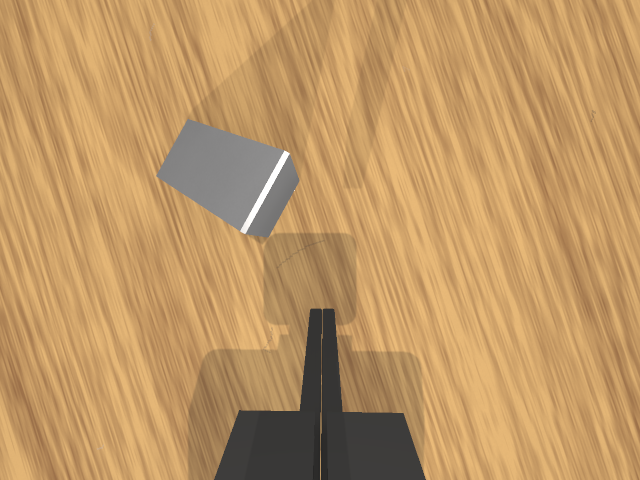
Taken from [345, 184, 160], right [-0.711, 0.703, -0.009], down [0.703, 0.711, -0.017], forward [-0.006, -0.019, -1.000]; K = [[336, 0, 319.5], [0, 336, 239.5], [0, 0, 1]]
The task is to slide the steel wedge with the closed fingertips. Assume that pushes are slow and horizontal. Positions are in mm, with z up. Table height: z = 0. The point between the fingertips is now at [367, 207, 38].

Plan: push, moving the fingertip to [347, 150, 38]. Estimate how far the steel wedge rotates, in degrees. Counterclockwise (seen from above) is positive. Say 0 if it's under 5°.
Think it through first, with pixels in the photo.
The push goes from [322, 334] to [253, 183].
In the photo, it goes mostly up.
The center of mass is at [236, 181]. Projected to the push's height, it's at [221, 169].
The push's line passes right of the center of mass.
Pushing up, right of the center of mass, turns it counterclockwise.
Answer: 18

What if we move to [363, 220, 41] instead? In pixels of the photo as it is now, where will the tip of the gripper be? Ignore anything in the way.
[356, 353]

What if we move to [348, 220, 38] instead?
[385, 323]

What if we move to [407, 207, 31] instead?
[248, 401]

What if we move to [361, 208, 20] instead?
[336, 314]

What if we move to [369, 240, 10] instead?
[372, 373]
